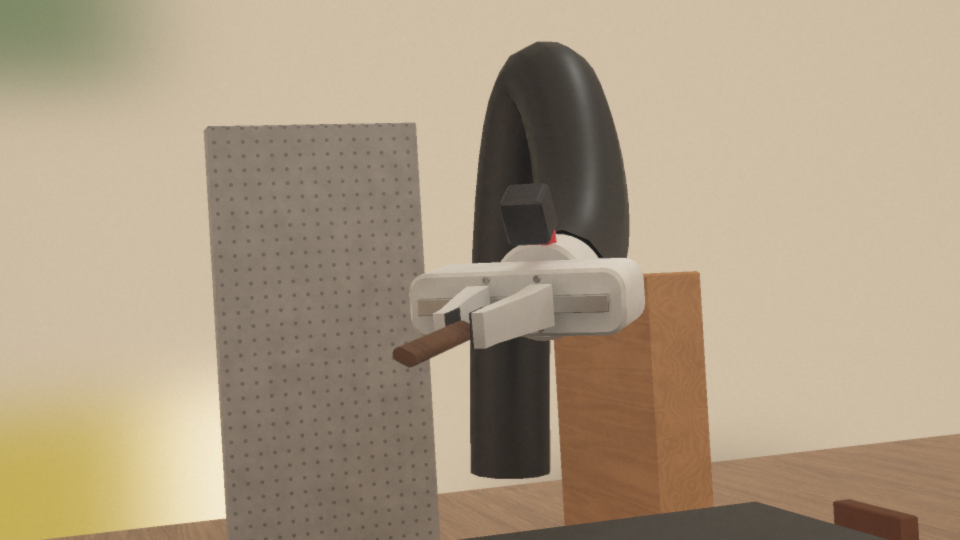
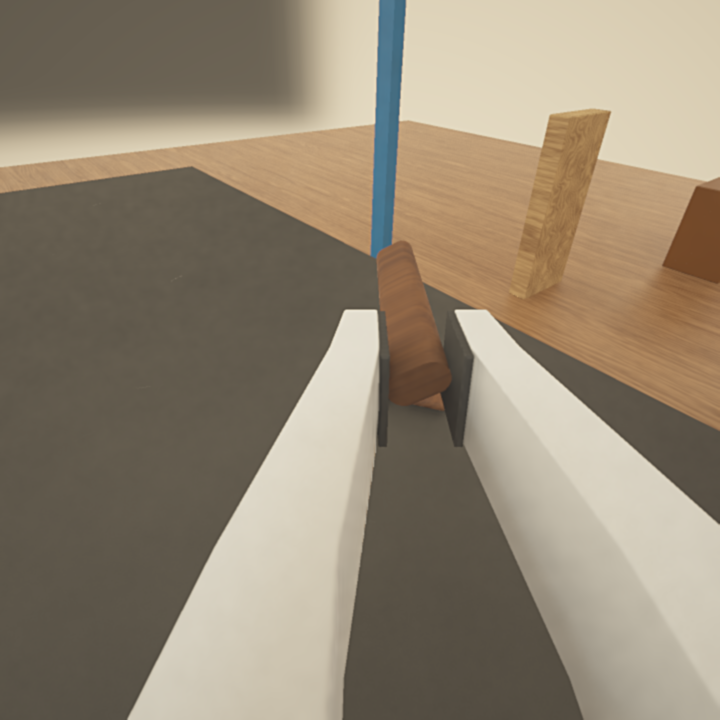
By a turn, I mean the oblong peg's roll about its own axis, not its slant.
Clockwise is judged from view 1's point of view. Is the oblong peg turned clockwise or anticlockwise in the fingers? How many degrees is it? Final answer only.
Clockwise, 27.8 degrees
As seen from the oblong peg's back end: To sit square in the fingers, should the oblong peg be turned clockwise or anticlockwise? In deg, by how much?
Clockwise, 27.8 degrees
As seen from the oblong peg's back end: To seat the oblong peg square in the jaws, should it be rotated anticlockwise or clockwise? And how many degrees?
Clockwise, 27.8 degrees
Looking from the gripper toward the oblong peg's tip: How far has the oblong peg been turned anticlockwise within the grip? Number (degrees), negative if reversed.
27.8
